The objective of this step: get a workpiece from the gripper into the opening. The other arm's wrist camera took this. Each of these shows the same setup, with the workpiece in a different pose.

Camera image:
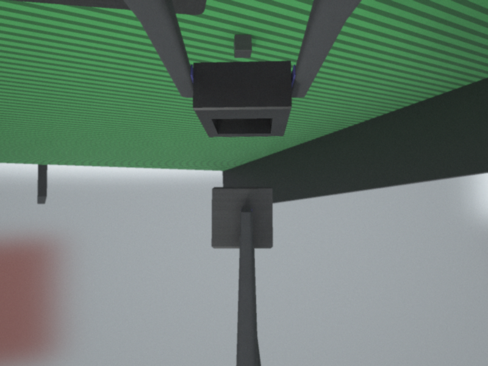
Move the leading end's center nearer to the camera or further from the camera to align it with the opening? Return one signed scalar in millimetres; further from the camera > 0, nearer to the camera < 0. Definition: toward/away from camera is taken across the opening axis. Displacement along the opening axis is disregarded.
0

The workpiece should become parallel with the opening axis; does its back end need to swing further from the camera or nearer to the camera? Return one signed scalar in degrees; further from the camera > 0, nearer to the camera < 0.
0.0

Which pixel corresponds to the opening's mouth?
(243, 126)

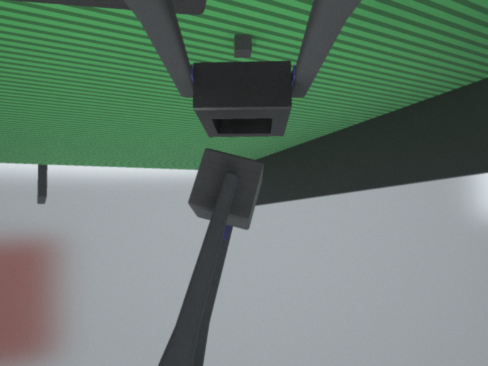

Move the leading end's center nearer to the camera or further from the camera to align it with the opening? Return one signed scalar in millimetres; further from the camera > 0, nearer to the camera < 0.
+3

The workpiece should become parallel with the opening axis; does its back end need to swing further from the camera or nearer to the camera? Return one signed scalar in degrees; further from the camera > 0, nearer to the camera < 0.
+8.9

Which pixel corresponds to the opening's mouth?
(243, 126)

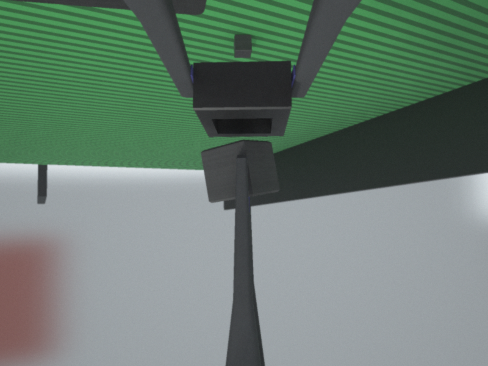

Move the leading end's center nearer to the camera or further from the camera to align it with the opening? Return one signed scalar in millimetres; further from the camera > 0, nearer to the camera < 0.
-11

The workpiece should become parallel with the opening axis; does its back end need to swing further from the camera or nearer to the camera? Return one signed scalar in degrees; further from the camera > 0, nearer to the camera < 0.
-4.4

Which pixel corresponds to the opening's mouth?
(243, 126)

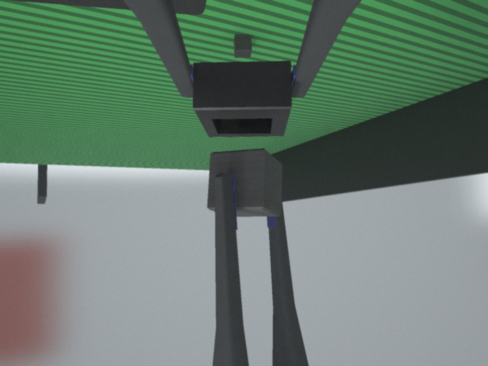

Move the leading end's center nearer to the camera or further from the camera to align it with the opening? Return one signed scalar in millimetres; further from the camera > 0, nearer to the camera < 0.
0

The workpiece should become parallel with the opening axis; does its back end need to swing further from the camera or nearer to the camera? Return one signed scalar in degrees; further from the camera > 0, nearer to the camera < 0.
+4.9

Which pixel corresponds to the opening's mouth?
(243, 126)

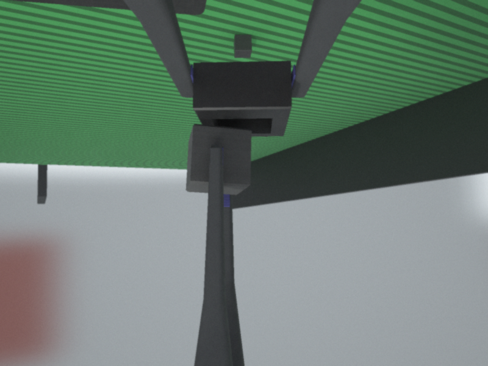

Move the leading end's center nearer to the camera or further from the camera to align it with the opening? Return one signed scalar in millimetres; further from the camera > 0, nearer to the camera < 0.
-1

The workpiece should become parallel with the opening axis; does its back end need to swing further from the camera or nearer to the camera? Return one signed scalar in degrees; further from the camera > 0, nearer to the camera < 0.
+3.7

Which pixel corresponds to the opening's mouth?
(243, 126)

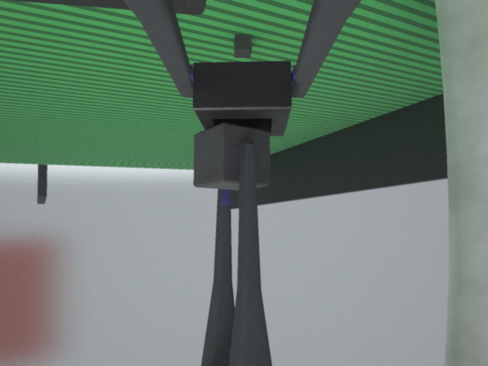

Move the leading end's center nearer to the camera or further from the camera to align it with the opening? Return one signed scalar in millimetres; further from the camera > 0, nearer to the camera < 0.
-2

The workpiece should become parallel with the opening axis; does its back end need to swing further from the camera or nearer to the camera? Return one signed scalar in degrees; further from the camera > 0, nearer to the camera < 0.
0.0

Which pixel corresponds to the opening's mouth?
(243, 126)

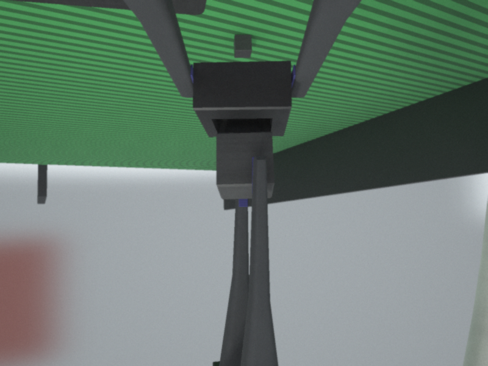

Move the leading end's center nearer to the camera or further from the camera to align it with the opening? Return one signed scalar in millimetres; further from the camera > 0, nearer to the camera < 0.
-9

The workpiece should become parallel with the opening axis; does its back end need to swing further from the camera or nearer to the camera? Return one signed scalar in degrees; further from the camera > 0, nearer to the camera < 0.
+9.0

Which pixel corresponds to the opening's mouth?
(243, 126)

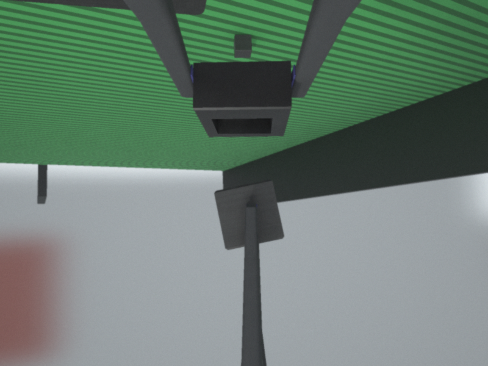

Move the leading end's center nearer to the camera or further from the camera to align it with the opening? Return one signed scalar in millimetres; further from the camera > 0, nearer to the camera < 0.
-2

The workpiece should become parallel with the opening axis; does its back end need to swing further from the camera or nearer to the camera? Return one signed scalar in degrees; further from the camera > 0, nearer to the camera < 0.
-1.1

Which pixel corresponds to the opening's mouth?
(243, 126)
